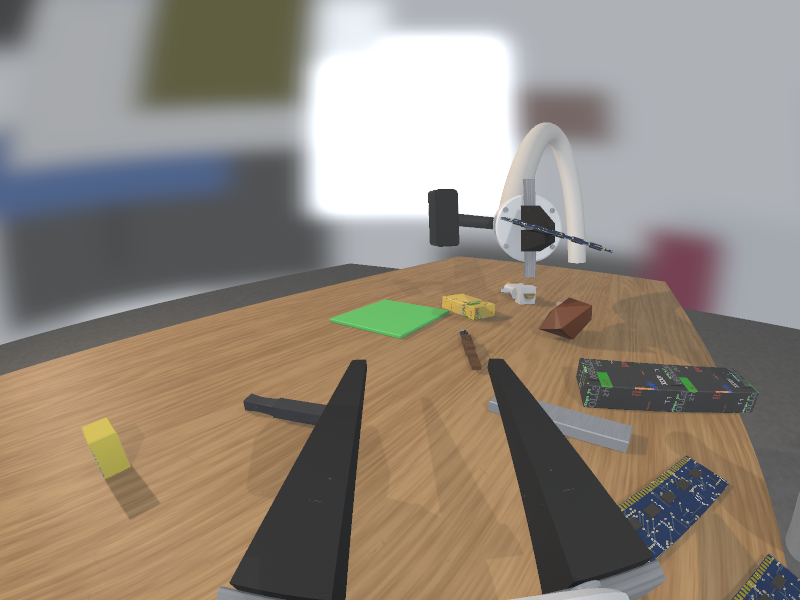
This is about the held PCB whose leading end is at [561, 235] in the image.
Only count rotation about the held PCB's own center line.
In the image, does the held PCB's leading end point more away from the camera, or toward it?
Toward
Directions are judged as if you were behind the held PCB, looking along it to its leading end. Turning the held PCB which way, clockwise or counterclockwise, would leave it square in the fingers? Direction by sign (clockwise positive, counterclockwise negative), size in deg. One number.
15
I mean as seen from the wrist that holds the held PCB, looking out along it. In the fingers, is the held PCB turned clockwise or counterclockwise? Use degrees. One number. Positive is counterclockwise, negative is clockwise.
15
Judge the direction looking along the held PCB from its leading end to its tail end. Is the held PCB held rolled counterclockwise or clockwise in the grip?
Clockwise
